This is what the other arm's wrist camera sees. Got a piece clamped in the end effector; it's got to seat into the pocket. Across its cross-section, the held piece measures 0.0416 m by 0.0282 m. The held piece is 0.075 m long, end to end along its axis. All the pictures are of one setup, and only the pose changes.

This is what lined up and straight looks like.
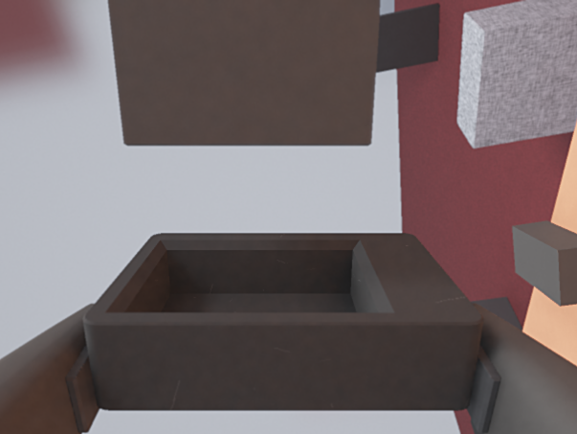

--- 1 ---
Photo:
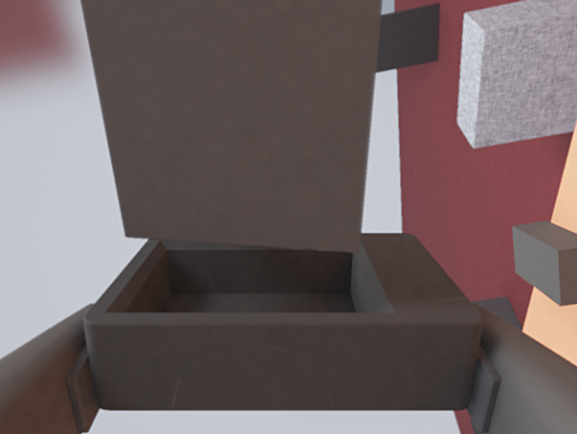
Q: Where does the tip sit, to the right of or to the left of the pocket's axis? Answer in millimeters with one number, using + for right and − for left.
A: -0.1
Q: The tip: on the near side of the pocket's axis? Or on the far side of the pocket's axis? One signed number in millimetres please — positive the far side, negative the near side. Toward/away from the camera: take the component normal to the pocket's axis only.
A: -3.0
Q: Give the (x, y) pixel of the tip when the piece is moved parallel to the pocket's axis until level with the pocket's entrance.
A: x=255, y=275

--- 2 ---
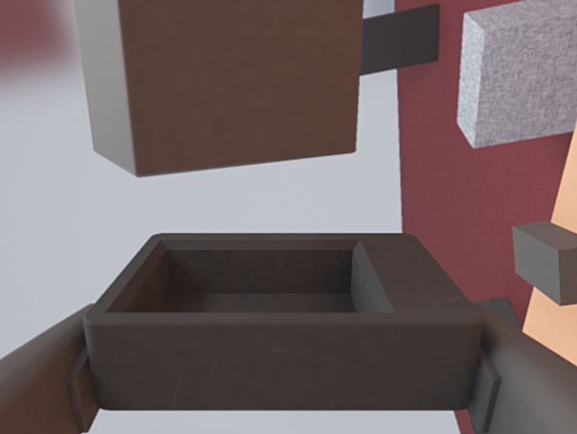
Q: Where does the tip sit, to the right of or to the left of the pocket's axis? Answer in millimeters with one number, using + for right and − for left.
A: -5.7
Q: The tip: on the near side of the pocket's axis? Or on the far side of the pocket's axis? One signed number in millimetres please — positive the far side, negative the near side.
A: -3.5
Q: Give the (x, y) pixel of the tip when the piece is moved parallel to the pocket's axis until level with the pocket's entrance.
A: x=229, y=277

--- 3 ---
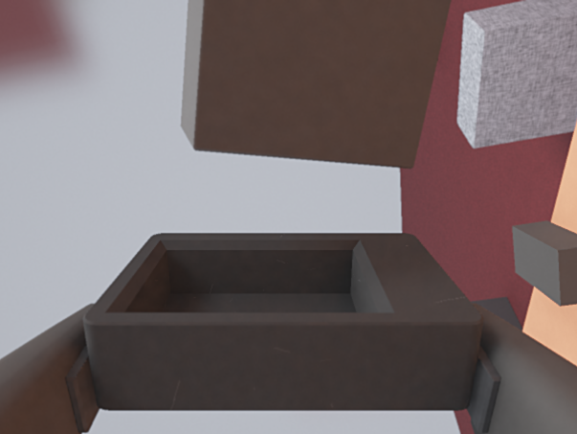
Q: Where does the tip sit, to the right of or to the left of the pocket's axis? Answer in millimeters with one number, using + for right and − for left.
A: 7.2
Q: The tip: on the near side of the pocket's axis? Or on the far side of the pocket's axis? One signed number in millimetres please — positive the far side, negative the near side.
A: 2.6
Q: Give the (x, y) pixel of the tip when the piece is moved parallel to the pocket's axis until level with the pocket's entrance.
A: x=288, y=264

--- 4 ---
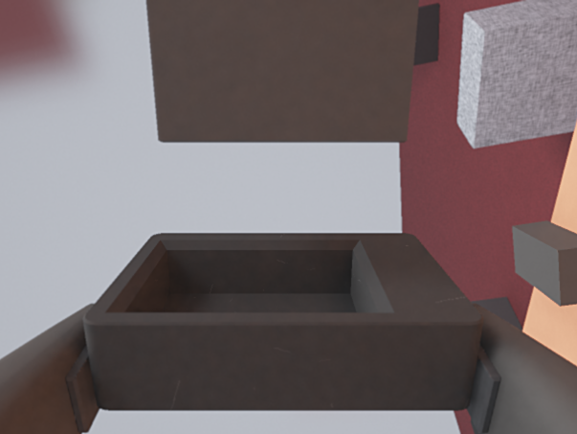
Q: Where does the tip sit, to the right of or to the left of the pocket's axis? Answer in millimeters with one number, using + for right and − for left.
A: 5.9
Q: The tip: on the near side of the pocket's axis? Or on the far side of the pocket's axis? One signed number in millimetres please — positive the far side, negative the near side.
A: -0.3
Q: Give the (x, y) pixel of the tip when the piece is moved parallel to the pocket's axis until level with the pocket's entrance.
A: x=283, y=269

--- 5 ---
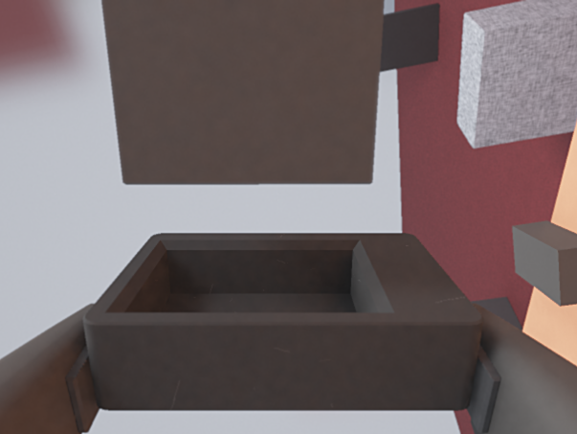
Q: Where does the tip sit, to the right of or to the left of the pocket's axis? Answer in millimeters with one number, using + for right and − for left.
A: -0.1
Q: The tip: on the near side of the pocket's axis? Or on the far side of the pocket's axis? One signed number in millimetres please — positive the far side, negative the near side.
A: -2.7
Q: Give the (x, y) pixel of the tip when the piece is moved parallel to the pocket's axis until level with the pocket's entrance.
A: x=255, y=274

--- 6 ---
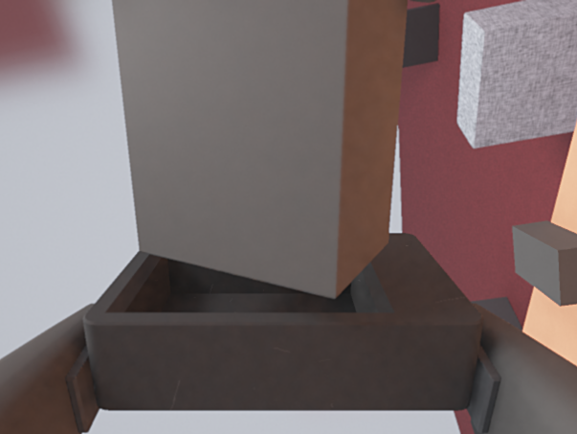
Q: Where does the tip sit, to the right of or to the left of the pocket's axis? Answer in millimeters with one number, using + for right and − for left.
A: 2.4
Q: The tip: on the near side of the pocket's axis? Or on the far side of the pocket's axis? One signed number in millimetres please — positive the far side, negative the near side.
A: -5.6
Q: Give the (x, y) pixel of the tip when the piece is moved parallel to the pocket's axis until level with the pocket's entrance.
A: x=267, y=280

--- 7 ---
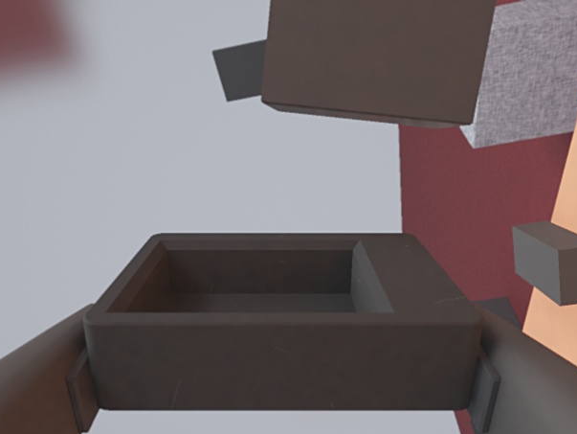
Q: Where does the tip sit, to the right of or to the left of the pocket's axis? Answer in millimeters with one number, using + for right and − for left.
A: 22.5
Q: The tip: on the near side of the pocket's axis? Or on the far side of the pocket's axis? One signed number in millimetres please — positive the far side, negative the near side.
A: 16.2
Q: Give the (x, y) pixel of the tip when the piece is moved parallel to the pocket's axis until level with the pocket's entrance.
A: x=353, y=245
